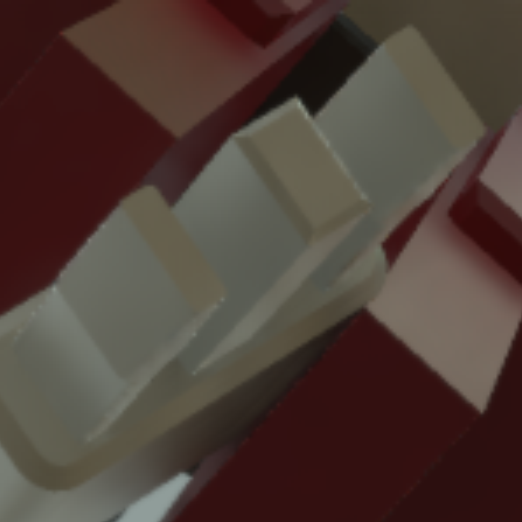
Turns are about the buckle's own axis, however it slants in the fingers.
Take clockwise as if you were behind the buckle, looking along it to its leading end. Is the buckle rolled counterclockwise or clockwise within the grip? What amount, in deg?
Counterclockwise, 15°

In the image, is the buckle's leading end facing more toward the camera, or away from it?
Toward
